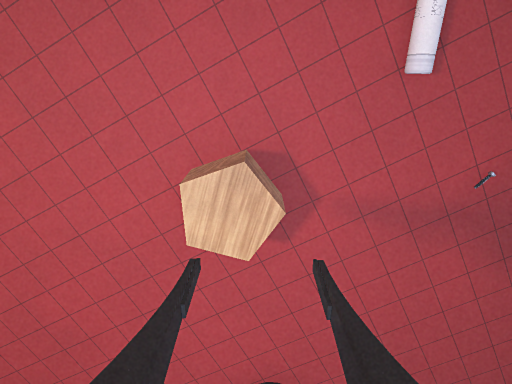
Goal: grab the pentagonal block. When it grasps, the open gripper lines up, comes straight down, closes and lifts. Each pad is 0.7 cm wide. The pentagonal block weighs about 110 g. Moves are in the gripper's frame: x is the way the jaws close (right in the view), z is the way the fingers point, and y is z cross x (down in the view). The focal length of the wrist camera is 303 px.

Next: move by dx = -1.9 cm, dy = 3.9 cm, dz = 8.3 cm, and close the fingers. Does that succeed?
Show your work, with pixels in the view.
Open fingertips: (198, 248) and (269, 248)
Their height above the table: 3.2 cm
Way in: clear.
The fingers overlap it by 1.1 cm from their tips.
They meet a corner or a slope.
That's too steep for friction to hold.
Answer: No.

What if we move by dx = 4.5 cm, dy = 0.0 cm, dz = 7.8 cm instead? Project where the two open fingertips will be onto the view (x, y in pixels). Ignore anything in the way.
(276, 207) and (353, 208)

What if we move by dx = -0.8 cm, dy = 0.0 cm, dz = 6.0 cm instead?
(205, 216) and (287, 217)

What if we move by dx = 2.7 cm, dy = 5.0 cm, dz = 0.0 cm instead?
(251, 337) and (353, 338)

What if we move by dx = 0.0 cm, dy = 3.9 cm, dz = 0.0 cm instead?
(204, 322) and (307, 323)

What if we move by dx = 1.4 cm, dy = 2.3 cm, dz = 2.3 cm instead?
(231, 274) and (325, 275)

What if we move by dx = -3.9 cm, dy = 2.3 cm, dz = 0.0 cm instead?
(132, 298) and (238, 299)

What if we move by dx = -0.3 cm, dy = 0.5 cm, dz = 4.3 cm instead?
(208, 234) and (297, 235)

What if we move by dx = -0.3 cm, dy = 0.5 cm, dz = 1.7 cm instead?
(201, 253) and (302, 255)
